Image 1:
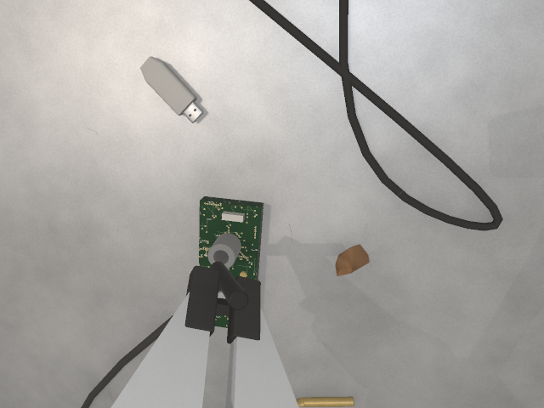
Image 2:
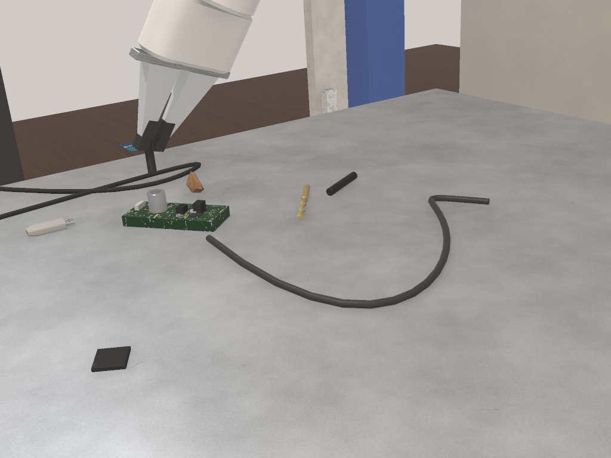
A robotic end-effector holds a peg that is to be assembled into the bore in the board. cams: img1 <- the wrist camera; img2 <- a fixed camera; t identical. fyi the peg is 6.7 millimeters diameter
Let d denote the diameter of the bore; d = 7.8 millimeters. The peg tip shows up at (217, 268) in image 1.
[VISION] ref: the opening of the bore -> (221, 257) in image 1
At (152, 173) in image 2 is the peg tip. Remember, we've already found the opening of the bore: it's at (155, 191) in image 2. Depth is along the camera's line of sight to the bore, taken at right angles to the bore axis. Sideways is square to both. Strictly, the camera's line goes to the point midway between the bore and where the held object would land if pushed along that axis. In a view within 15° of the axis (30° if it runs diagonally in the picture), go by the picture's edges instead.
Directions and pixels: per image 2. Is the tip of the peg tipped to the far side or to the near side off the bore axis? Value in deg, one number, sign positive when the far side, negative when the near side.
-28
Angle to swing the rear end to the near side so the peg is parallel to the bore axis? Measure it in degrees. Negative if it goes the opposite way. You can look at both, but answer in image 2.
+28
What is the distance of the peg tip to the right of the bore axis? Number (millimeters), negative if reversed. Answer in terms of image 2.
-0.4
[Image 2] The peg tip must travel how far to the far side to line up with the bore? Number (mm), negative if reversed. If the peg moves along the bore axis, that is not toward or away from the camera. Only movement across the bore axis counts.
-2.6
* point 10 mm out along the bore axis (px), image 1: (215, 266)
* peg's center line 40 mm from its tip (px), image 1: (236, 296)
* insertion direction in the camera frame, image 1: [0.13, -0.29, 0.95]
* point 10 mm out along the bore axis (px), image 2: (154, 179)
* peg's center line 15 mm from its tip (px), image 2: (149, 153)
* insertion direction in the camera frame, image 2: [0.06, 0.92, 0.38]
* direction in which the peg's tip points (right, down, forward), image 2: [0.17, 0.98, -0.08]
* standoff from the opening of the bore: 14.1 mm
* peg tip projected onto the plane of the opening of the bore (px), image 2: (155, 190)
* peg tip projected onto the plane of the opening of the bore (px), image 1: (225, 254)
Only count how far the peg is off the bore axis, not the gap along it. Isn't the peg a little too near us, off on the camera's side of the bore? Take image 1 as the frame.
Yes
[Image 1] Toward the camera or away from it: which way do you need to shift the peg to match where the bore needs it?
Away
